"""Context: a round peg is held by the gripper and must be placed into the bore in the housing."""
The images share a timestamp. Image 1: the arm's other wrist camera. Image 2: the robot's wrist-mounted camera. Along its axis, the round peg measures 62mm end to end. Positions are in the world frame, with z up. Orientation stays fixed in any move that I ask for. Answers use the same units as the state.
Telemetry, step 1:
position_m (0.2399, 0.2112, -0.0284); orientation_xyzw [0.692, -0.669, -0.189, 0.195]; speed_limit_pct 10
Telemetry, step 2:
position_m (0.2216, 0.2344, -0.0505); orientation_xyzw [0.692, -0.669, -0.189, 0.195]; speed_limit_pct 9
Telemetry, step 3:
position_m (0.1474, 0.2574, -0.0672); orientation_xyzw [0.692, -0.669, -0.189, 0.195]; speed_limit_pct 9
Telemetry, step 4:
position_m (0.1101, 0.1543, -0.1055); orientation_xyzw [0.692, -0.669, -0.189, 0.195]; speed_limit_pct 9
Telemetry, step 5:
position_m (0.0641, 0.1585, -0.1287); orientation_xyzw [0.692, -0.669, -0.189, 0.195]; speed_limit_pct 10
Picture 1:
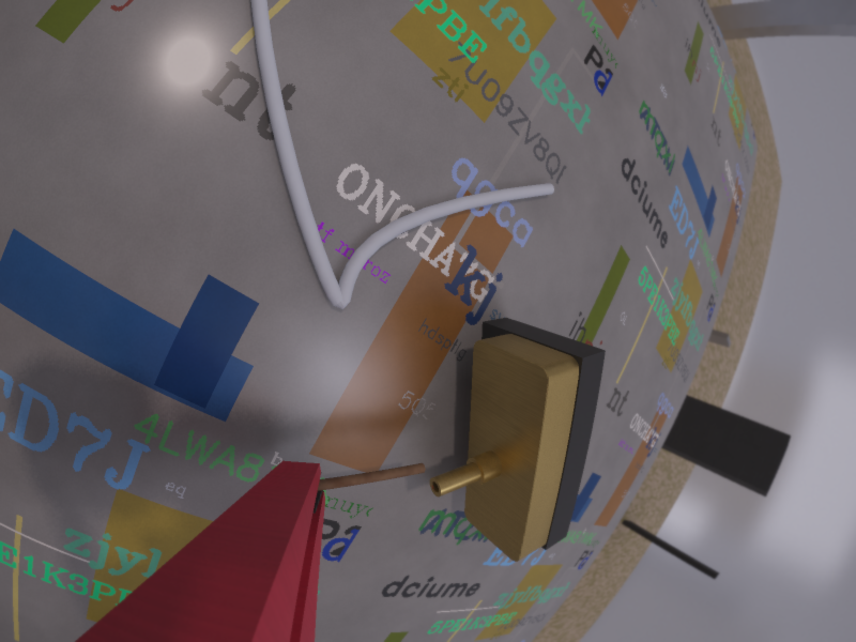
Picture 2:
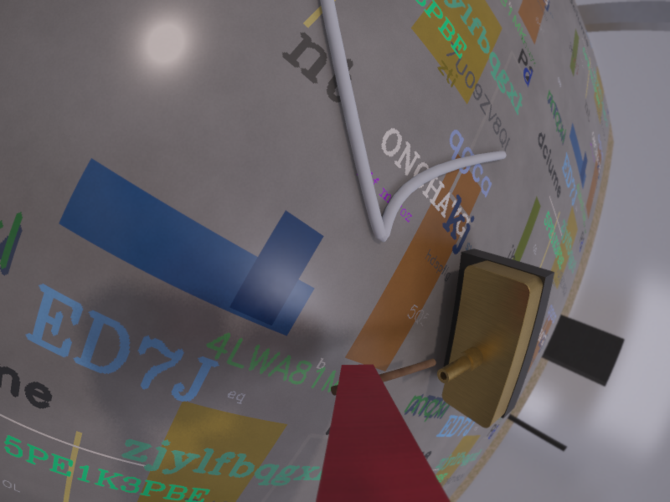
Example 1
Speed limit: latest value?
10%
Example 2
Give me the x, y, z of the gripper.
(0.0641, 0.1585, -0.1287)
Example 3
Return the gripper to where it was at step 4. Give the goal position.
(0.1101, 0.1543, -0.1055)
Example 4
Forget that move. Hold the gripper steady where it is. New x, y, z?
(0.0641, 0.1585, -0.1287)
